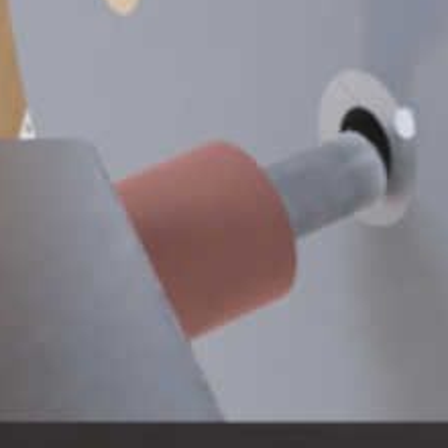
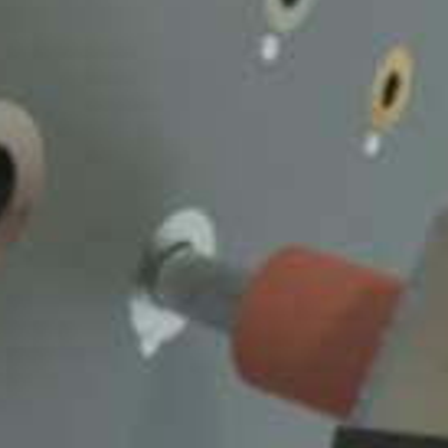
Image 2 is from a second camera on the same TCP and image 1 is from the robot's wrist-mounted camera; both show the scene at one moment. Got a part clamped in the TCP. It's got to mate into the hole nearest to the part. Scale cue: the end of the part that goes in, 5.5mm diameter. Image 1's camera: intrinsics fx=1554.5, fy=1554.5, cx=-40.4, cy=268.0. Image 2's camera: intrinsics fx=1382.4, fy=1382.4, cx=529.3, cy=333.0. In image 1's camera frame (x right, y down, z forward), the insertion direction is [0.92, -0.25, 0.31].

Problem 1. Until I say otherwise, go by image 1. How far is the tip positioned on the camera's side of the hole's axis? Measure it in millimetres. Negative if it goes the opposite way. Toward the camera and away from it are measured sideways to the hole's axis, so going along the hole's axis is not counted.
0.5
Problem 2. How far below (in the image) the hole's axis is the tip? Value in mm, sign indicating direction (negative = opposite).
1.1
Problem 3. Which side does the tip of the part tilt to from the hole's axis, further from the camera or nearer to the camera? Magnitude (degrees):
Further, 1.1°
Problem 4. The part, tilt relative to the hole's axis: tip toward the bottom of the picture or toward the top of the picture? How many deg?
Up, 7.5°
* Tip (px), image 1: [368, 164]
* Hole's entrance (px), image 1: [365, 148]
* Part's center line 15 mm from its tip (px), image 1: [193, 243]
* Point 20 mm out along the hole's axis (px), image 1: [115, 217]
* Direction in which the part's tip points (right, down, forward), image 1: [0.87, -0.38, 0.33]
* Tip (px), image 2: [170, 277]
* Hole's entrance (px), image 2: [173, 275]
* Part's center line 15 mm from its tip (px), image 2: [322, 332]
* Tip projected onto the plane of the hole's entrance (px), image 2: [166, 275]
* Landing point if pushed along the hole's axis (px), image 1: [373, 162]
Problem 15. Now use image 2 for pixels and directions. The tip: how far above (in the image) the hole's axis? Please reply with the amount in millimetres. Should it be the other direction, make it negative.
-0.2
